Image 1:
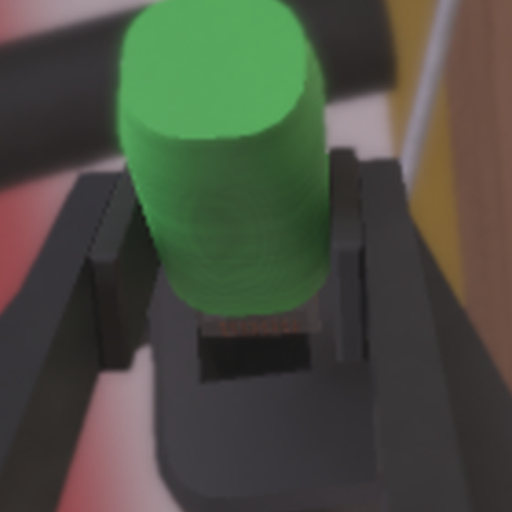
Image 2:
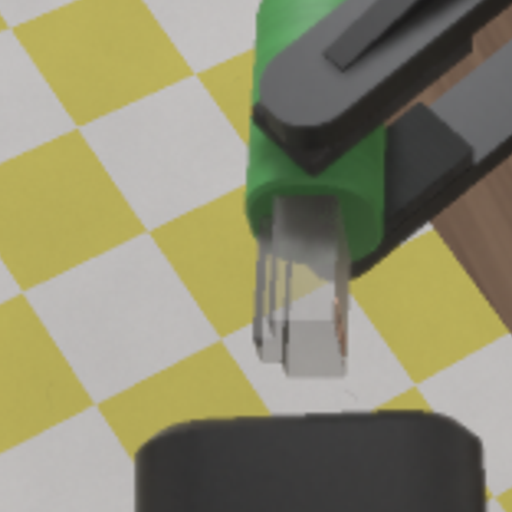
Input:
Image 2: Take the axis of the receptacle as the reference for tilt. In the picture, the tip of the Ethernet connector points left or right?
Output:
left

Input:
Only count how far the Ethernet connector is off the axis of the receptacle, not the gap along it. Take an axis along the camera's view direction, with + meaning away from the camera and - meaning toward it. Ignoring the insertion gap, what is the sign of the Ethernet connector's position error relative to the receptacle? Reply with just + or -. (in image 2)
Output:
+

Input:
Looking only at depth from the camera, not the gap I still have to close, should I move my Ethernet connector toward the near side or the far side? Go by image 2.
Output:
Toward the near side.

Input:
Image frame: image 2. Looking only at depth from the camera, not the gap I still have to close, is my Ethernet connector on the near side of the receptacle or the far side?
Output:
It's on the far side.

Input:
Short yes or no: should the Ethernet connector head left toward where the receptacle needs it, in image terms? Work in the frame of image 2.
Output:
Yes

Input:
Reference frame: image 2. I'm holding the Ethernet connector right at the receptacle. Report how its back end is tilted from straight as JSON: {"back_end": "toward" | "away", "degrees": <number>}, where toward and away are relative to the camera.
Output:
{"back_end": "away", "degrees": 3.2}

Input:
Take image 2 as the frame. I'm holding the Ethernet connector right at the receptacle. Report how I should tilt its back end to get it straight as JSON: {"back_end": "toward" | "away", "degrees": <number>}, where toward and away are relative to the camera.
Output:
{"back_end": "toward", "degrees": 3.2}

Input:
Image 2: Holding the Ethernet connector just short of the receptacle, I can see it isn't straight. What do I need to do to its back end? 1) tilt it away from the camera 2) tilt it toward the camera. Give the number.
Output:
2
